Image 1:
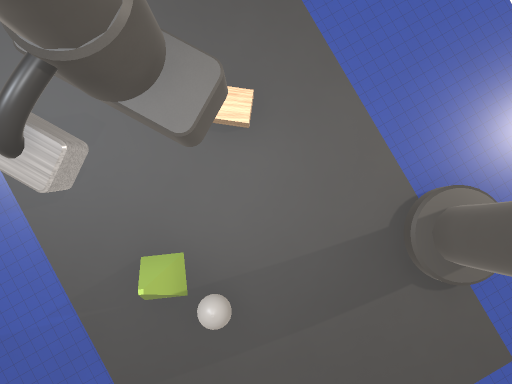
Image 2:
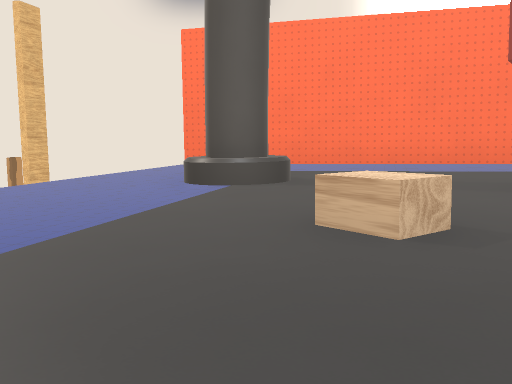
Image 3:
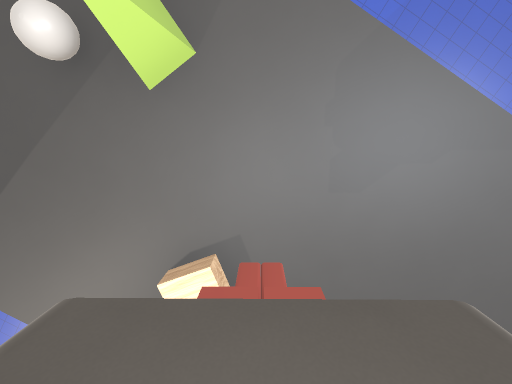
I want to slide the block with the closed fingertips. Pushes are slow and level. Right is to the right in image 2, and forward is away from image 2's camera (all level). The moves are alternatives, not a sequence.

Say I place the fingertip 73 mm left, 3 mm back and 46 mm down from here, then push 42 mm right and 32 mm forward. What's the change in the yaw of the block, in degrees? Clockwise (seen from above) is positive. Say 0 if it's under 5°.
-62

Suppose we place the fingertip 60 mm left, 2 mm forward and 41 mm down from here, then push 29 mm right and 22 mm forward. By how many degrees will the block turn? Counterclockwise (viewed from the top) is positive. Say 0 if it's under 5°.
55

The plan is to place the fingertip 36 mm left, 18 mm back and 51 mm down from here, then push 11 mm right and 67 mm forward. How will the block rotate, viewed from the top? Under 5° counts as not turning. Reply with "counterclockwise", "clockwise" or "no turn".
counterclockwise
